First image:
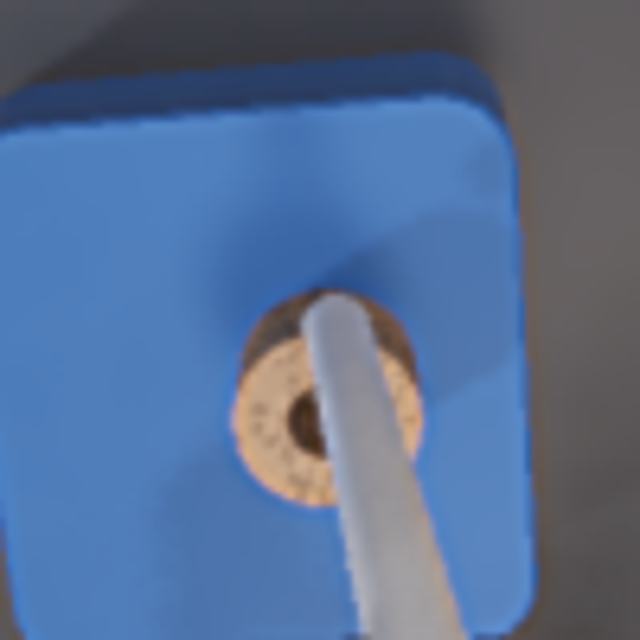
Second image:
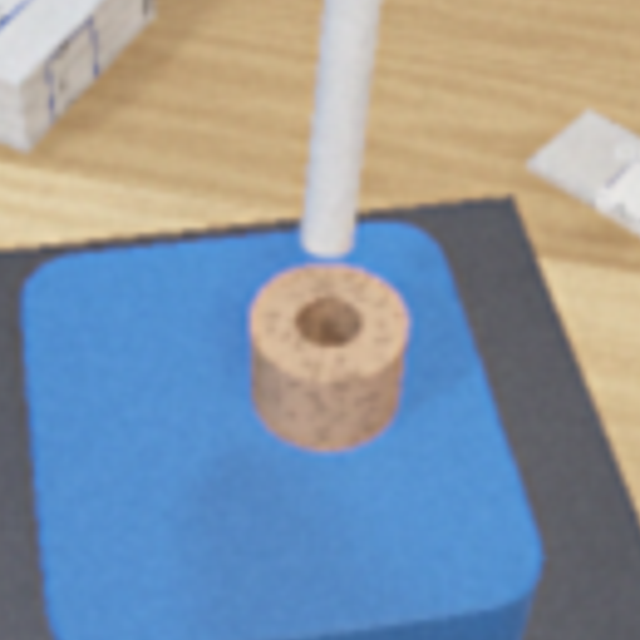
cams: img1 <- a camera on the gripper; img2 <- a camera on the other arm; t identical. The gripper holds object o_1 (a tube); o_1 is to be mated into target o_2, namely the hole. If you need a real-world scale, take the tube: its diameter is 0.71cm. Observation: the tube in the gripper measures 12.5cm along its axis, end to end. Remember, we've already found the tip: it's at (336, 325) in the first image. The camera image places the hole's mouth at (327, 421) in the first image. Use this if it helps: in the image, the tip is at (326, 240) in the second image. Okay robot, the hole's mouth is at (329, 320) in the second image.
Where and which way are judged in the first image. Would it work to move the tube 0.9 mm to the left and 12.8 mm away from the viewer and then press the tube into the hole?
No. Tilt the tube's rear end 4° to the left and 7° away from the viewer, pivoting on its tip. Then make that move, and push it straight in.
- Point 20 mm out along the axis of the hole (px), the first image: (326, 496)
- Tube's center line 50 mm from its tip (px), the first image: (369, 460)
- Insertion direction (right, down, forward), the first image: [0.06, -0.38, 0.92]
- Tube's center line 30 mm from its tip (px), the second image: (346, 57)
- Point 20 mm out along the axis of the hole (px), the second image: (335, 215)
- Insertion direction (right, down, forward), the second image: [-0.06, 0.74, 0.66]
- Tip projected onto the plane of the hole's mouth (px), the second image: (326, 253)
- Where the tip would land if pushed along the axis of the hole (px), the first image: (336, 317)
